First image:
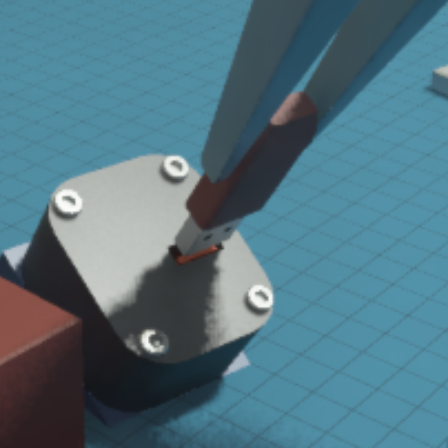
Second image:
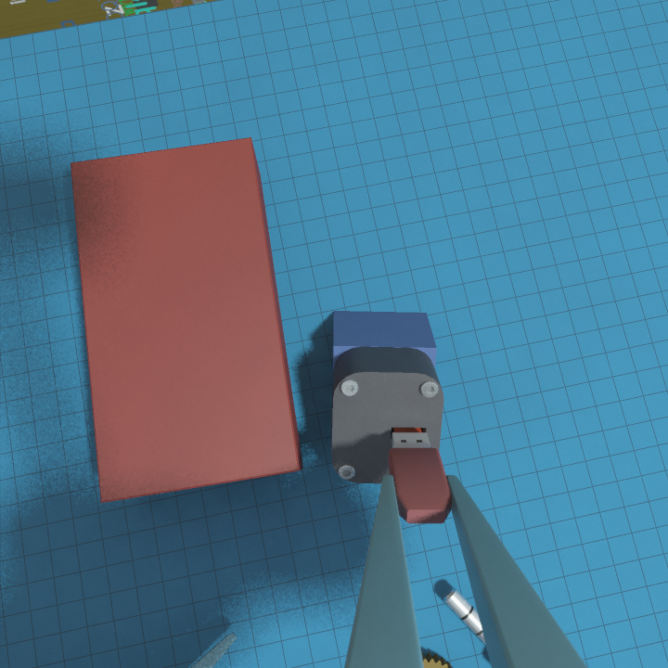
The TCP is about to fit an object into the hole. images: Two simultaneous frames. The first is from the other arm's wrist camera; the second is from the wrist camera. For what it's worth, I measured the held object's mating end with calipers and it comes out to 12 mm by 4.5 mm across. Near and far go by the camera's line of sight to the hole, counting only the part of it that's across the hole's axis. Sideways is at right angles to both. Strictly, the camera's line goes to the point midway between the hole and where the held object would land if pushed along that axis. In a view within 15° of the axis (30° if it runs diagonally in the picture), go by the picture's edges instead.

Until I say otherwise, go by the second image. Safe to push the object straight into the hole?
Yes. It's lined up and straight, so slide it straight in.
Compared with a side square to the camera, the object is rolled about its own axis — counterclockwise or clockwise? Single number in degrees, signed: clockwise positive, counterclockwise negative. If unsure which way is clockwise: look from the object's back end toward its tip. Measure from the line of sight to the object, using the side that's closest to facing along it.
12.9
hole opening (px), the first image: (196, 247)
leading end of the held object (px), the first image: (201, 239)
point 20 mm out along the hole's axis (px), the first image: (233, 192)
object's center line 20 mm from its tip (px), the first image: (239, 183)
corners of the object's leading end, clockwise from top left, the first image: (172, 240), (217, 222), (229, 239), (184, 258)
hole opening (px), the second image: (408, 433)
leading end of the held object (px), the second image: (409, 437)
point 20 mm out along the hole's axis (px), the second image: (415, 465)
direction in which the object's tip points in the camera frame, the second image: [0.00, -0.37, 0.93]
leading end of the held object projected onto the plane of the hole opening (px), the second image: (408, 433)
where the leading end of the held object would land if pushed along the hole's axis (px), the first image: (196, 247)
